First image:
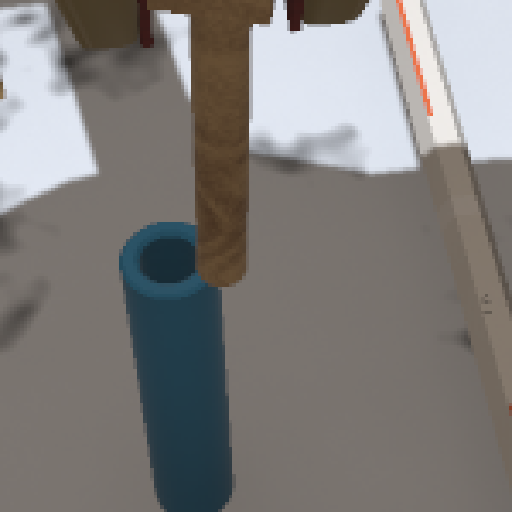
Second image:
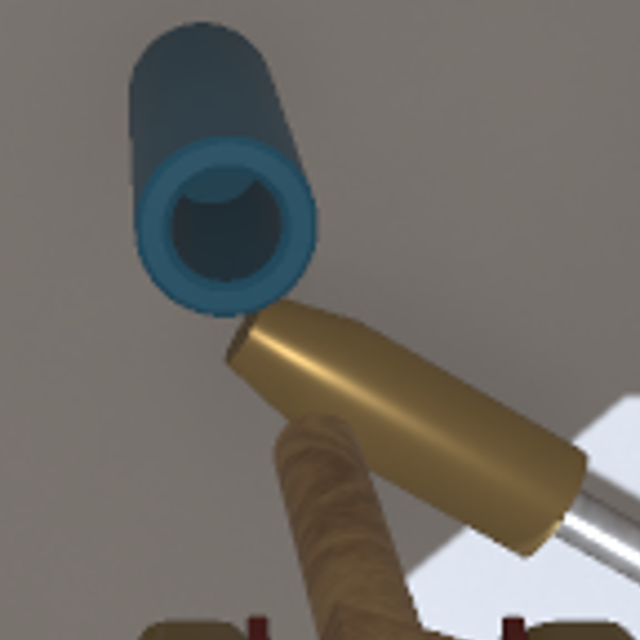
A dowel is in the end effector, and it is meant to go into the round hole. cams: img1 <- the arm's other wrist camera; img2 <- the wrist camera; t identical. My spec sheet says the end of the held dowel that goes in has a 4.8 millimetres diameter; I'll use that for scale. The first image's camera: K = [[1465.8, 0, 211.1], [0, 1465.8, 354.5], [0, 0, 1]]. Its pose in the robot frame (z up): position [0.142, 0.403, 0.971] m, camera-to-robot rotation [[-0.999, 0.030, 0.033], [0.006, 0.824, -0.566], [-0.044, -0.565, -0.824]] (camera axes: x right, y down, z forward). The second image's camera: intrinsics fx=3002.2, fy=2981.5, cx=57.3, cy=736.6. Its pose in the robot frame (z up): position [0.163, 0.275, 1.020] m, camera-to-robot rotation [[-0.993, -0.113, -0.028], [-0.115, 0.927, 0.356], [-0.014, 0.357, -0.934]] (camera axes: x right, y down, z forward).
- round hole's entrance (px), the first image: (168, 257)
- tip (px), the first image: (222, 266)
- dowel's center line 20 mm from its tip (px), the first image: (221, 127)
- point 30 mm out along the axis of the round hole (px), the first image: (145, 46)
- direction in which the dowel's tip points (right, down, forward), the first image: [0.01, 0.53, 0.85]
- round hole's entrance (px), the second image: (226, 228)
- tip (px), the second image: (316, 454)
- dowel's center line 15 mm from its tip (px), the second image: (344, 547)
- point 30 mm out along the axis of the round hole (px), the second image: (250, 352)
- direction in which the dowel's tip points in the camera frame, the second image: [-0.01, -0.40, 0.92]
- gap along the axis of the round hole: 10.7 mm
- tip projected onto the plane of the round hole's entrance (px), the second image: (304, 405)
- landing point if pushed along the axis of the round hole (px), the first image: (226, 331)
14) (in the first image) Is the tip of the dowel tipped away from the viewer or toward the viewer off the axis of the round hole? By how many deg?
3° away
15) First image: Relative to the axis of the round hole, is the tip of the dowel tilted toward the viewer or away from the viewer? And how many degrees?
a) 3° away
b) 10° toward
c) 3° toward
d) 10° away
a
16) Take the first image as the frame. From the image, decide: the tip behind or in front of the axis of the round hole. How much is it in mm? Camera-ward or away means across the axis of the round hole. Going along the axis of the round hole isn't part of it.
10.2 mm in front
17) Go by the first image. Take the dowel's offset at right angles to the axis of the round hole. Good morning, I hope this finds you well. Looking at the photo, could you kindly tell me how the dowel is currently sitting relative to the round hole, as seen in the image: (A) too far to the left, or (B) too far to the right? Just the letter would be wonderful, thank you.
B
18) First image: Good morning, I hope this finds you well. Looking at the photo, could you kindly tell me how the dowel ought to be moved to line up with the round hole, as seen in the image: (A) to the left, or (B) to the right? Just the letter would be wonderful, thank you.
A
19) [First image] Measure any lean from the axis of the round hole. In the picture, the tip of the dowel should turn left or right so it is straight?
right
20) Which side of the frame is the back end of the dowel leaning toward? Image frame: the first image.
Right
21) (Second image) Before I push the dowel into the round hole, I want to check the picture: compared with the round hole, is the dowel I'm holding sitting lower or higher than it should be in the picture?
lower
